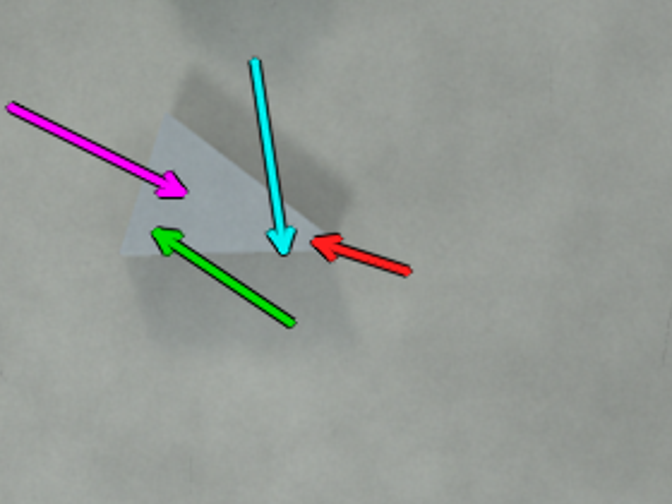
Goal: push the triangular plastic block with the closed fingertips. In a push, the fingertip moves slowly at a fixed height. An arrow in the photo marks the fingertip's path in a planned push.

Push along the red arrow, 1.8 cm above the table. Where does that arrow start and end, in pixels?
From (406, 271) to (316, 241)

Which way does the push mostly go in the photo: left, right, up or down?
left

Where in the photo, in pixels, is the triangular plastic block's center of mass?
(208, 207)

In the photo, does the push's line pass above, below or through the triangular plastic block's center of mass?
Through it

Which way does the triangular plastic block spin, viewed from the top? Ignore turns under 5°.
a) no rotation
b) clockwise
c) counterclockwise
a
